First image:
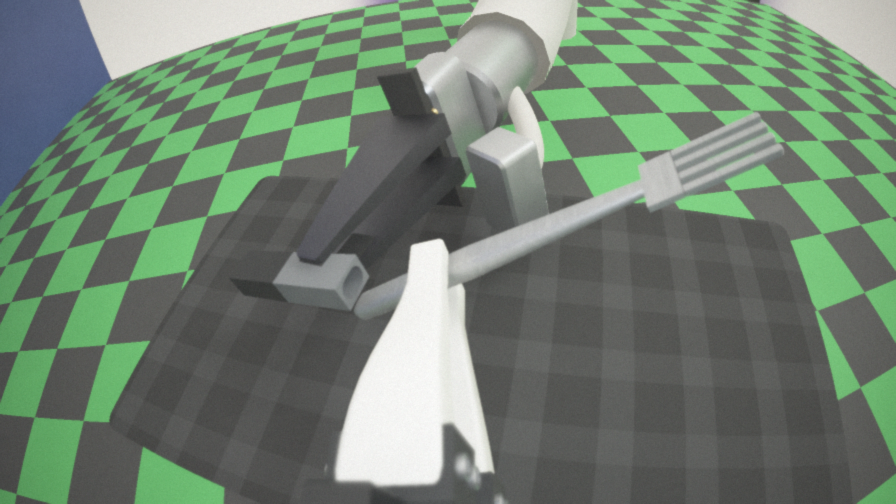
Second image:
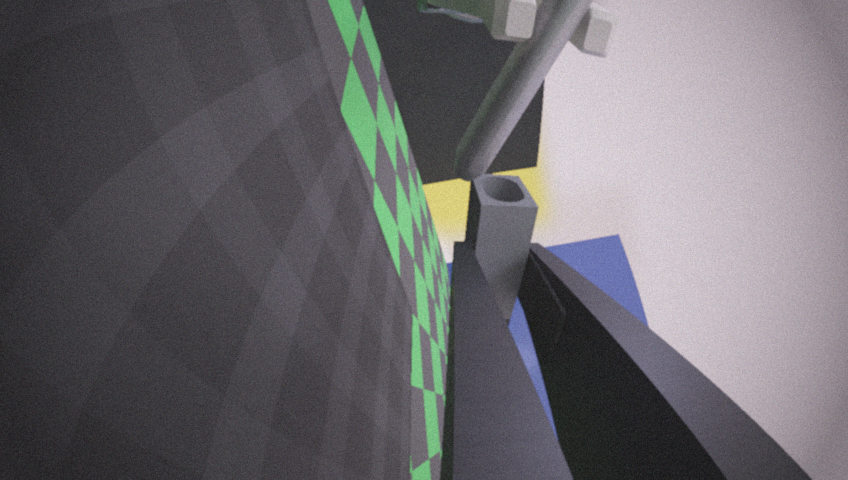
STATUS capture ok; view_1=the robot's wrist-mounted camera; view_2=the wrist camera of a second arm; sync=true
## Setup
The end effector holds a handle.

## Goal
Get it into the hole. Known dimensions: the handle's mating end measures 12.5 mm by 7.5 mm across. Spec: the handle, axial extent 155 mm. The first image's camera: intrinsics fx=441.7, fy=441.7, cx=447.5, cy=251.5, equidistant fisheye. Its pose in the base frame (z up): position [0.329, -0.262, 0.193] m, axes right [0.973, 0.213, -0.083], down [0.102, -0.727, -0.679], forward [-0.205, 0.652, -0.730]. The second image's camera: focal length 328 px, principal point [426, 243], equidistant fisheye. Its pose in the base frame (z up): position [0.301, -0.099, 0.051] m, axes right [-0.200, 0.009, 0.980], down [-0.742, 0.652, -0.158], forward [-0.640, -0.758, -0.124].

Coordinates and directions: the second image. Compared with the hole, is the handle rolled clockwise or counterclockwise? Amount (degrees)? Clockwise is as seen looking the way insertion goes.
0.0°
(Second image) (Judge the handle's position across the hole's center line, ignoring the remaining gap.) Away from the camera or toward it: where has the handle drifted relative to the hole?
Away from it
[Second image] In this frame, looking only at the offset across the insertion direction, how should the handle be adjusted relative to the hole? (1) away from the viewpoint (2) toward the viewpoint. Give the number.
2
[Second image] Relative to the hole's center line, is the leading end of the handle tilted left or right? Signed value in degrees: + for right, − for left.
-24.0
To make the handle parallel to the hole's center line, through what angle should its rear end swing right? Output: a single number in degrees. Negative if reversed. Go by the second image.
-24.0
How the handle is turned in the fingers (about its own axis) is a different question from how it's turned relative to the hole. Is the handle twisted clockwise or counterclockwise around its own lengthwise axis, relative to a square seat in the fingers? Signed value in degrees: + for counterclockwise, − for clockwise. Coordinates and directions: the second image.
-1.7
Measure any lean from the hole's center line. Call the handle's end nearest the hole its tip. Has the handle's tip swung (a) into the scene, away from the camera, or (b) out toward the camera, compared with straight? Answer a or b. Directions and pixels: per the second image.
a
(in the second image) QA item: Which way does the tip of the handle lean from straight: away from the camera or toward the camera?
The tip leans 3.6° away from the camera.
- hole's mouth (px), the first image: [352, 282]
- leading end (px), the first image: [359, 308]
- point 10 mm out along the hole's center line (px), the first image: [373, 284]
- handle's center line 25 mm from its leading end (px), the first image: [401, 291]
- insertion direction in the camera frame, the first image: [-0.90, -0.03, 0.44]
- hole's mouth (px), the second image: [502, 188]
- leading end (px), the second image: [462, 173]
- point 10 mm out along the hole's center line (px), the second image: [507, 149]
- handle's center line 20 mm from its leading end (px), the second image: [502, 106]
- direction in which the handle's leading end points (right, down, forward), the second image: [-0.41, 0.67, 0.62]
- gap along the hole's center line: 1 mm
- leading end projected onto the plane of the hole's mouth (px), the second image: [462, 177]
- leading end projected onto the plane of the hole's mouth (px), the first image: [357, 308]
